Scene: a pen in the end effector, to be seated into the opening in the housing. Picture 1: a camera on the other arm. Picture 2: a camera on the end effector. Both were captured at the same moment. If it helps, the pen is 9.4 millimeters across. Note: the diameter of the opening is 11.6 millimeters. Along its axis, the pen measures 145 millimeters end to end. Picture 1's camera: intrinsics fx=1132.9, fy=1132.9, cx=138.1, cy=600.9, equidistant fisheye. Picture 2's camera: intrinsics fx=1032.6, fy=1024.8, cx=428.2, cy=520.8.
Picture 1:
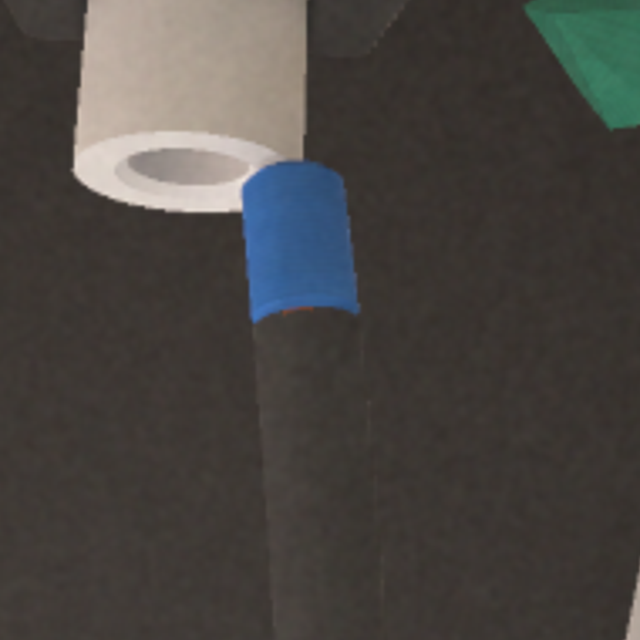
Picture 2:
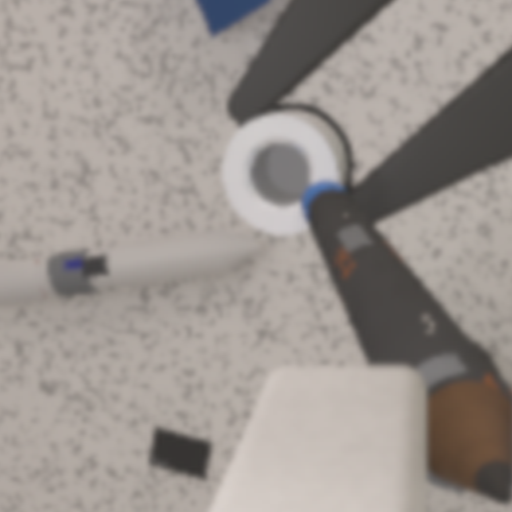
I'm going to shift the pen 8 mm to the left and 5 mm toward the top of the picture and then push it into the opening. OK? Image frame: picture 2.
Not yet. Swing the pen's back end 10° to the left, pivoting on its leading end. Then make that move, and slide it straight in.
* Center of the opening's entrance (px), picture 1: (187, 175)
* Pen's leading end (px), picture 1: (291, 178)
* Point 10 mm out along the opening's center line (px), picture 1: (181, 276)
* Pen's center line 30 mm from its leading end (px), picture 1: (321, 499)
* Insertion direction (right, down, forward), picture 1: [0.06, -1.00, -0.02]
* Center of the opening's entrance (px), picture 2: (280, 176)
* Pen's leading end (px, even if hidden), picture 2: (326, 205)
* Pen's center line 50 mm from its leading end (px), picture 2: (353, 249)
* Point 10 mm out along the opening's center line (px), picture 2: (272, 181)
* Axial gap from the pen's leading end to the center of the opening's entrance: 1 mm
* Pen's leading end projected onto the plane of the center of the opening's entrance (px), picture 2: (326, 204)
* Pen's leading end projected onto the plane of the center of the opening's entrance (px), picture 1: (291, 171)
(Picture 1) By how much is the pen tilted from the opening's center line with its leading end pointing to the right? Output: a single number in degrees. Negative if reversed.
-7
